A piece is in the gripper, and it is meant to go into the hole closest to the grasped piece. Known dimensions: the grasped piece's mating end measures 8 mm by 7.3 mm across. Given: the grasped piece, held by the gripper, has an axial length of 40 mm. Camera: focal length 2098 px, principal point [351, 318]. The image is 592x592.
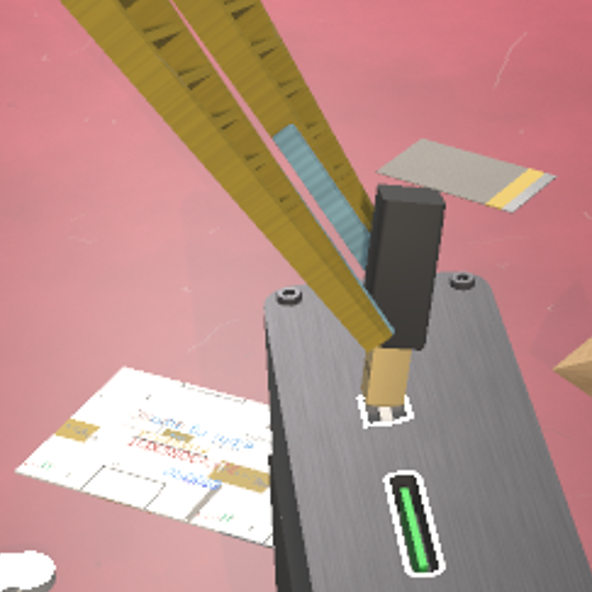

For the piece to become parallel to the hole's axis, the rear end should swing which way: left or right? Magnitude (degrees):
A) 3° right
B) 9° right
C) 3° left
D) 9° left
D
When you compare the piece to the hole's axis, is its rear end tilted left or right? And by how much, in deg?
right, 9°
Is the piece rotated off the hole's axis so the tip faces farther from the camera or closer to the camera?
closer
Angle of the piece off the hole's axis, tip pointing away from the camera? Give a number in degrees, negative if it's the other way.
-12
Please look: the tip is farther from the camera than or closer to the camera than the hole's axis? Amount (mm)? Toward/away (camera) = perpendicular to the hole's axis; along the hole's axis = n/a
closer, 1 mm
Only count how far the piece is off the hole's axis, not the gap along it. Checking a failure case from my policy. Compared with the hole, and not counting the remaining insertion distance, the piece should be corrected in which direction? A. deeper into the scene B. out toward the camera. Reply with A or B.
A
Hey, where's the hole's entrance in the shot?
[385, 409]
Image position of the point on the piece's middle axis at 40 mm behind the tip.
[411, 195]
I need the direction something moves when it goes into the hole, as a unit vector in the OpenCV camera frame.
[0.03, 0.85, 0.53]
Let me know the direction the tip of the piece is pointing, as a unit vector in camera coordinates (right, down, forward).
[-0.13, 0.93, 0.34]
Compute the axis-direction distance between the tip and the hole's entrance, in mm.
4 mm
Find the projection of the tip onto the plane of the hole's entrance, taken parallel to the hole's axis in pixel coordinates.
[382, 414]
